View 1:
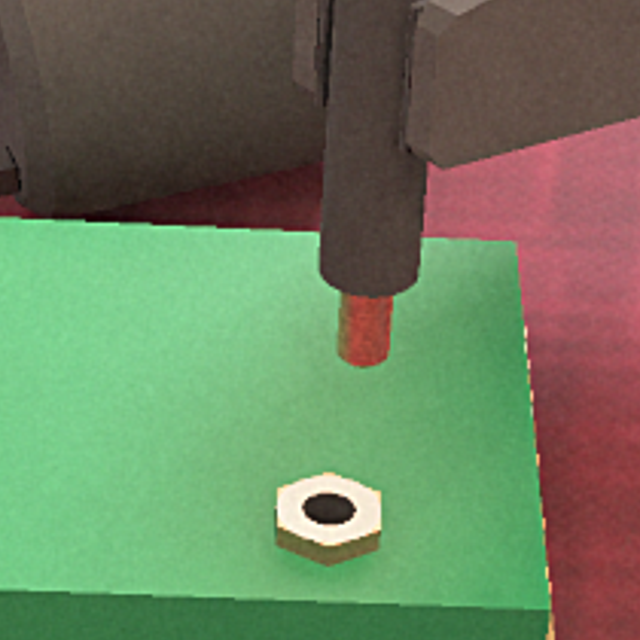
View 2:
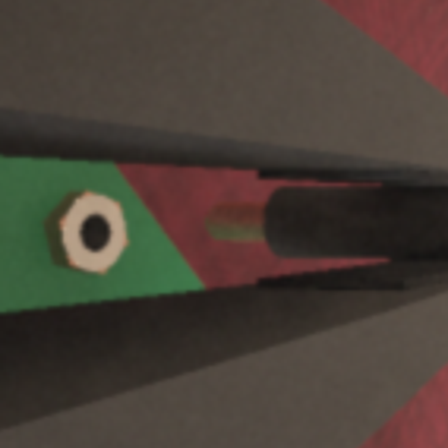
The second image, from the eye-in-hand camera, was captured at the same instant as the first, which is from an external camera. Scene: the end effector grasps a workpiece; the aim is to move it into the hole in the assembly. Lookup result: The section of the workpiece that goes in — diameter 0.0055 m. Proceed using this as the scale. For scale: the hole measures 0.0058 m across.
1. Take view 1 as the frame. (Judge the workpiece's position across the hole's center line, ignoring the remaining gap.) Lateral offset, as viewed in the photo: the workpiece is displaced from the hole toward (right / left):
Right
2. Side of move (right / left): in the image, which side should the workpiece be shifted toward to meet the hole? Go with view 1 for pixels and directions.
Left
